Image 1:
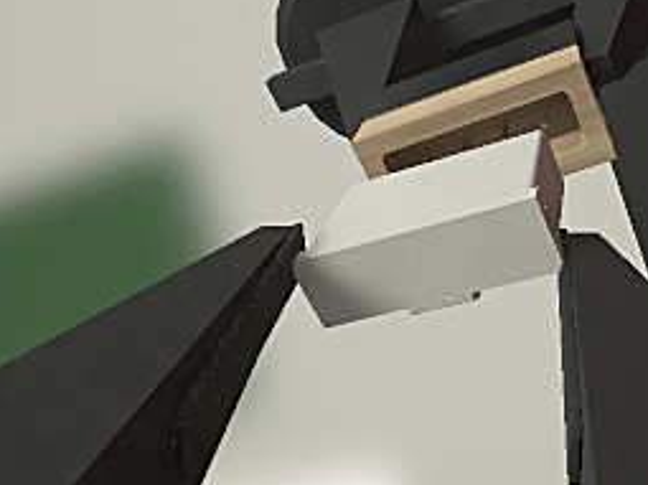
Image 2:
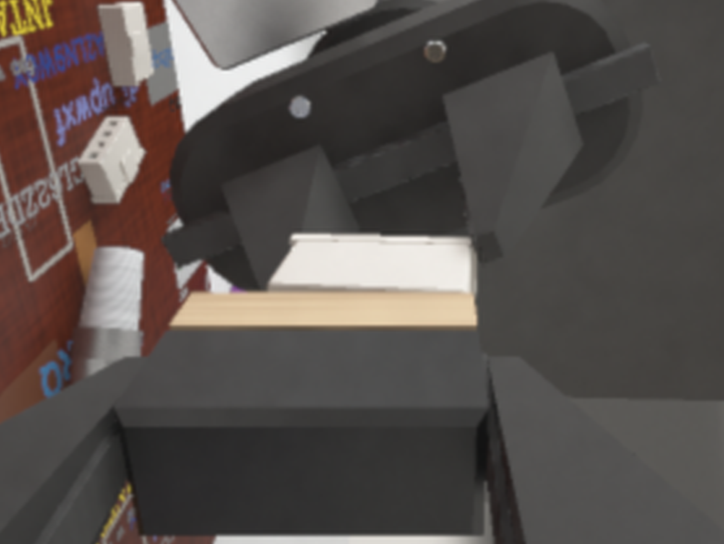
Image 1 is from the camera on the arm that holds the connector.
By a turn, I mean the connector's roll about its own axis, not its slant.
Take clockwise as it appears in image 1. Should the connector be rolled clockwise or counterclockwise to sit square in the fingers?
clockwise

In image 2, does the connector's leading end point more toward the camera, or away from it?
toward

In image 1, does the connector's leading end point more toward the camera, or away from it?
away

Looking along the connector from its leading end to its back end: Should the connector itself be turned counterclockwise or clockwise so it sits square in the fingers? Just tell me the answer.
counterclockwise
